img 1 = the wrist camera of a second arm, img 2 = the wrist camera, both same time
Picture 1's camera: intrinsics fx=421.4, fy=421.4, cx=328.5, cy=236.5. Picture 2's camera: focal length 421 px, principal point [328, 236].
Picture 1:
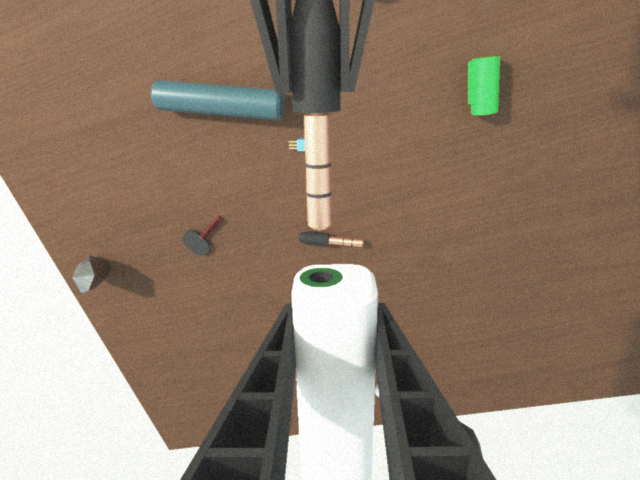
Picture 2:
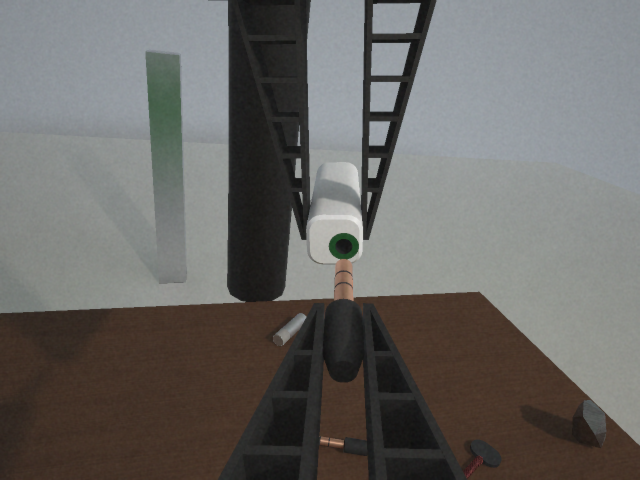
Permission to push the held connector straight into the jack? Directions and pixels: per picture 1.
Yes. It's lined up and straight, so guide it straight in.
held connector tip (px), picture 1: [319, 227]
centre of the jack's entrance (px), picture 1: [321, 277]
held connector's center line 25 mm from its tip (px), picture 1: [317, 131]
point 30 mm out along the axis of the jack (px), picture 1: [318, 171]
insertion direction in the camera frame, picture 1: [0.02, 0.93, 0.37]
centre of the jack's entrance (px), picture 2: [343, 246]
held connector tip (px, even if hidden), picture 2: [343, 265]
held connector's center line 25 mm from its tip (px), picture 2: [343, 304]
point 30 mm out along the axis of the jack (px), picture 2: [343, 287]
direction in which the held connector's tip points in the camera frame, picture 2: [0.03, -0.45, 0.89]
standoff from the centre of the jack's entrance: 15 mm
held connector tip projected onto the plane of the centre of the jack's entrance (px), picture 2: [343, 246]
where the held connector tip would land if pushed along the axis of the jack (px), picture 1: [321, 277]
